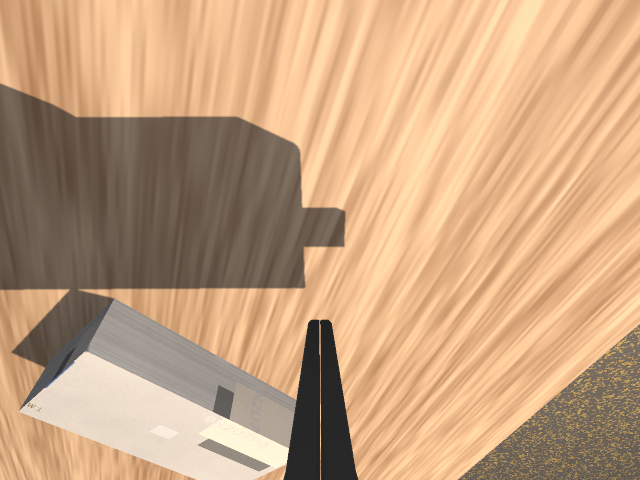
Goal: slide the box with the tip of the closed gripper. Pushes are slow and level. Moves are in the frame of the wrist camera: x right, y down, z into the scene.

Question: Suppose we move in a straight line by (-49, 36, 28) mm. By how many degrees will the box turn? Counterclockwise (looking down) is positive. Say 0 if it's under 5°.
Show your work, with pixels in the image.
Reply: The push goes from (319, 324) to (189, 405).
In the image, it goes mostly left.
The center of mass is at (179, 408). Projected to the push's height, it's at (176, 417).
The push's line passes through the center of mass.
Pushing left, through the center of mass, slides it with almost no turn.
Answer: 0
